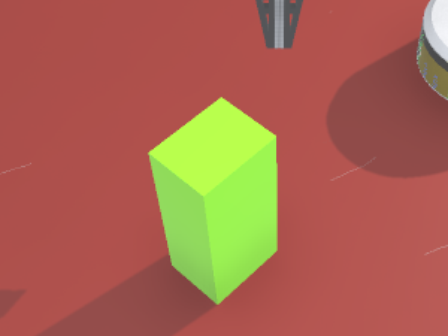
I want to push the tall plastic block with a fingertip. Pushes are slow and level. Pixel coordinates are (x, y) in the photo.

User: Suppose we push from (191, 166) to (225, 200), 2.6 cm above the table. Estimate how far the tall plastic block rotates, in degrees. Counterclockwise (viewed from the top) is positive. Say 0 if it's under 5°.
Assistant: -19
